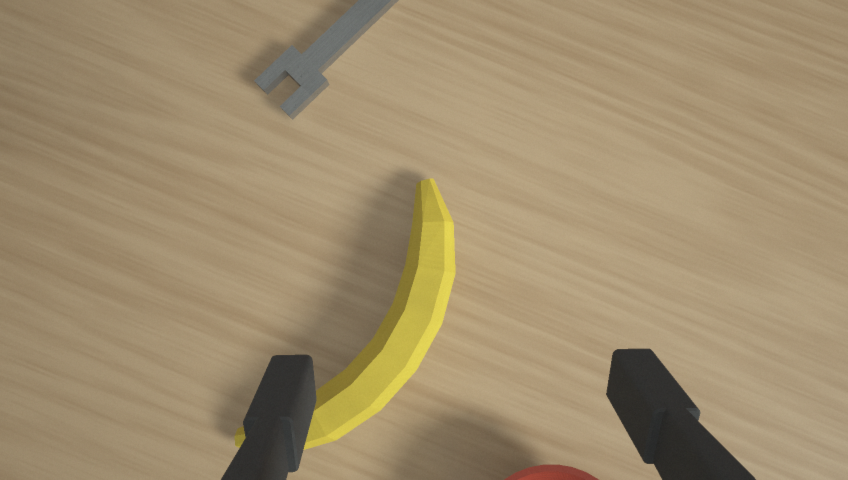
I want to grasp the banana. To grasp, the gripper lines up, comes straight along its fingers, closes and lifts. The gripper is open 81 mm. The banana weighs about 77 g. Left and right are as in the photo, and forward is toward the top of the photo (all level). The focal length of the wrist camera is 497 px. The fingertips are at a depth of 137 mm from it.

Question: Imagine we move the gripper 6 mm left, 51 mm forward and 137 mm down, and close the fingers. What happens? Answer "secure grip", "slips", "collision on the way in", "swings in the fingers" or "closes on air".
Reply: secure grip
